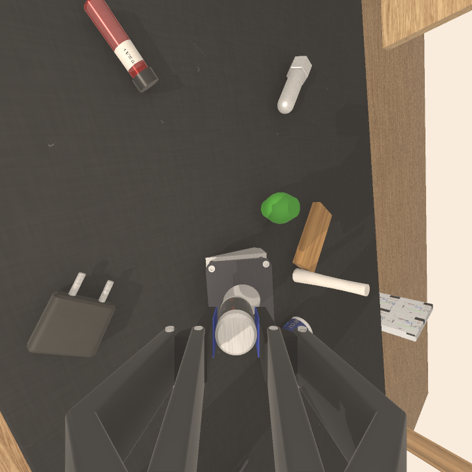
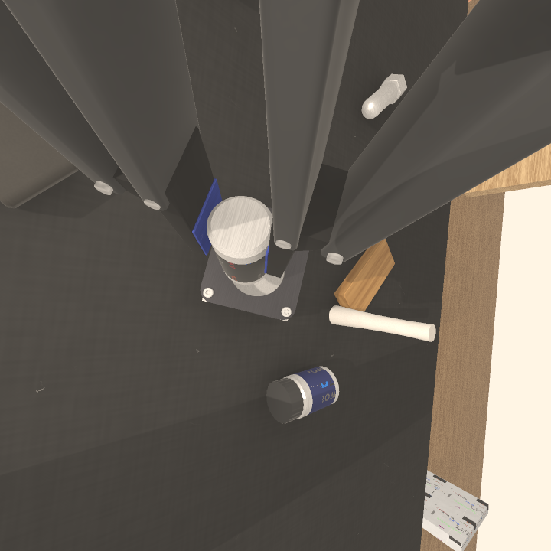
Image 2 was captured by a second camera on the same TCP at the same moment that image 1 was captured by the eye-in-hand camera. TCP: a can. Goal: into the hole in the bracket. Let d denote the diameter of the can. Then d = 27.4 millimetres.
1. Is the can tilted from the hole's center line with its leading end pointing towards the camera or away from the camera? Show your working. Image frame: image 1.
If it were straight, the can would be seen about 25° from end-on
It's seen about 17° from end-on
Its rear end leans 25 - 17 = 8° towards the camera, so its leading end points away from the camera
Answer: Away
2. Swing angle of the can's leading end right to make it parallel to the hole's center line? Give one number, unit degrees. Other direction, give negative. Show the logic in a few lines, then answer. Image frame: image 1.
Leading end at [236, 310]
50 mm back along its center line: [236, 335]
If it were straight, that would be at [243, 343]
The difference has a component of 5.0 px left
At about 1.55 px/mm, that's 5.0 / 1.55 = 3.2 mm
Its rear end leans asin(3.2 / 50) = 4° that way, so its leading end points right
Answer: -4
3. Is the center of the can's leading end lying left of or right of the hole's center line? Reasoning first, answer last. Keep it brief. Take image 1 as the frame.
Leading end at [236, 310], hole at [242, 303]
Gap along the axis ≈ 14.2 mm
Pushed straight in, it lands at [234, 304]
Its miss has a component of 7.6 px left
Scale that way ≈ 1.1 px/mm
Offset = 7.6 / 1.1 = 6.9 mm
Answer: Left
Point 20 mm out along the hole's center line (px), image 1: [244, 312]
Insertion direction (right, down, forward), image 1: [-0.10, -0.12, 0.99]
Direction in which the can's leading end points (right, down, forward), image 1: [0.00, 0.00, 1.00]
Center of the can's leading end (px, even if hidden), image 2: [246, 262]
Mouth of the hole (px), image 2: [257, 268]
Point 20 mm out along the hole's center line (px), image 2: [259, 262]
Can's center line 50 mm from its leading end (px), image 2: [240, 224]
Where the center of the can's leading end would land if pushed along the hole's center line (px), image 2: [246, 266]
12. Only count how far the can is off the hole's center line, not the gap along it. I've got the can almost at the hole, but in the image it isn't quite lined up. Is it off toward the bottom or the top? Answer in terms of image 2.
top
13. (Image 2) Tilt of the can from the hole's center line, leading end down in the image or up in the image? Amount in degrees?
Down, 8 degrees
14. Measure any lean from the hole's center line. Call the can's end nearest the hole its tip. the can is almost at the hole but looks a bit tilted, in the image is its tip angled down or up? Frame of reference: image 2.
its tip is angled down.
